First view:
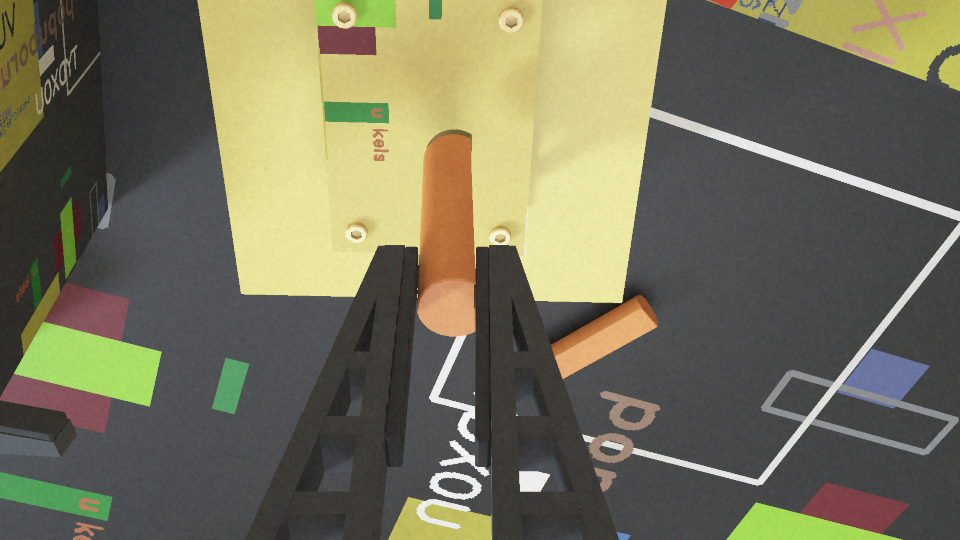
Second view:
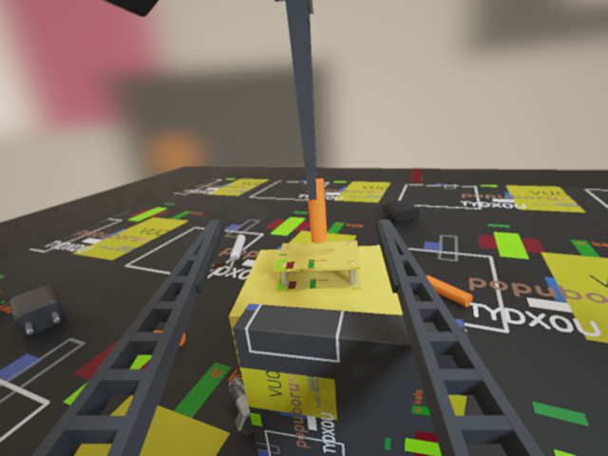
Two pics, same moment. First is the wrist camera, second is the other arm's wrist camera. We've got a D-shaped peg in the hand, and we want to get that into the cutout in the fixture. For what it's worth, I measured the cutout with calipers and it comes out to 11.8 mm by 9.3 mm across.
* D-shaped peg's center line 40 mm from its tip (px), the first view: [454, 286]

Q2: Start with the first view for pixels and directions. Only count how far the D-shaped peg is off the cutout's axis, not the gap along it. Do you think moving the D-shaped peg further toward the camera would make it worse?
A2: Yes
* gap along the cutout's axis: 9 mm
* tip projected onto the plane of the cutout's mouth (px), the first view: [454, 138]

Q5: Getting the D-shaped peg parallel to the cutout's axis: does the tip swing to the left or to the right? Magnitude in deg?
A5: right, 1.5 degrees
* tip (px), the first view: [453, 160]

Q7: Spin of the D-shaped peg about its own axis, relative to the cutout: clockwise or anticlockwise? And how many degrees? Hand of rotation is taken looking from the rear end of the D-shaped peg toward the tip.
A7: anticlockwise, 1.7 degrees
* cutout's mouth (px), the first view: [454, 155]
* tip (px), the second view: [319, 240]
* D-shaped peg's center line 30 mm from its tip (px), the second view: [316, 201]
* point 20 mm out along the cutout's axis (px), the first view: [452, 209]
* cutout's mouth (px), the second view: [325, 250]
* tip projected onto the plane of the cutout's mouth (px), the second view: [319, 251]
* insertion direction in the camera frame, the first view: [0.00, -0.59, 0.81]
